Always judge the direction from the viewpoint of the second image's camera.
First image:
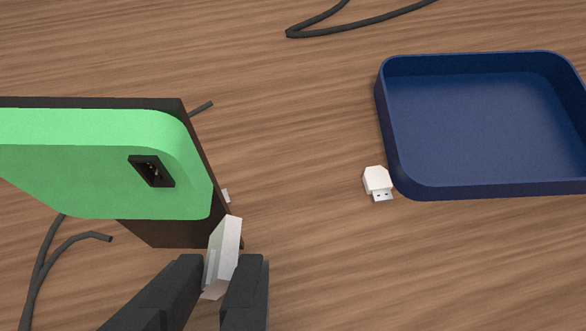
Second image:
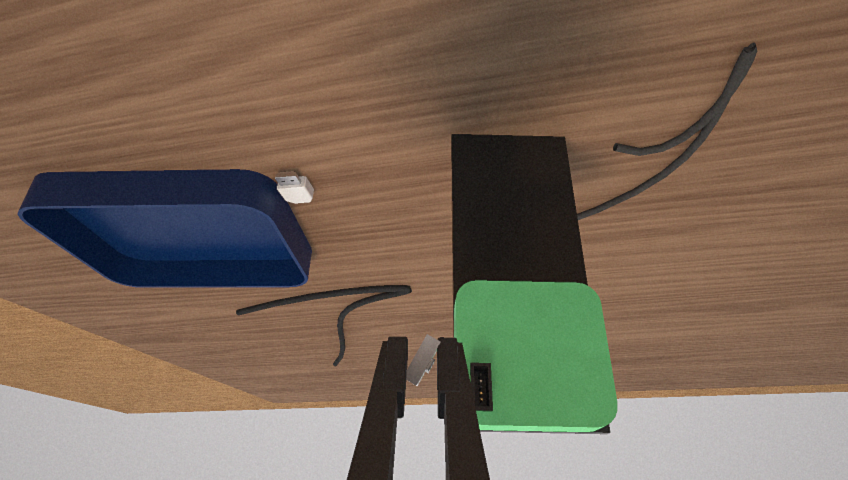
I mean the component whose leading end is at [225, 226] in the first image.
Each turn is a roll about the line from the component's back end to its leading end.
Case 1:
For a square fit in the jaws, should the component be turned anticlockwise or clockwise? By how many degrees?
anticlockwise, 29°
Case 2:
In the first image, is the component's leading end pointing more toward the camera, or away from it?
away
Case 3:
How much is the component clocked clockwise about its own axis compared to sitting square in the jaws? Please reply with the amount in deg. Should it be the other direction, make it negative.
29
